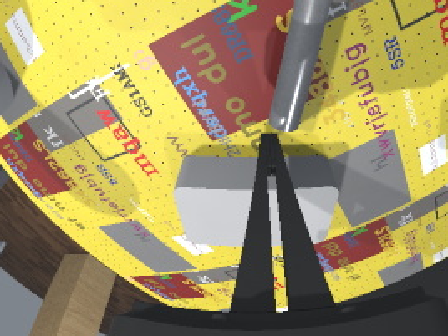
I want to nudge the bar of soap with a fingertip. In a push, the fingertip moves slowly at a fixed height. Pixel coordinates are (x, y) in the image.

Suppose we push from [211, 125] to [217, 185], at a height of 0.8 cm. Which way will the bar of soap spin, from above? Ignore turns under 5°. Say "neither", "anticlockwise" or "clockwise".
anticlockwise

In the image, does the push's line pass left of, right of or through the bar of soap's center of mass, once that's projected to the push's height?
Left of it

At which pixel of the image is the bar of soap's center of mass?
[255, 205]

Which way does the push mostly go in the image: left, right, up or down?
down
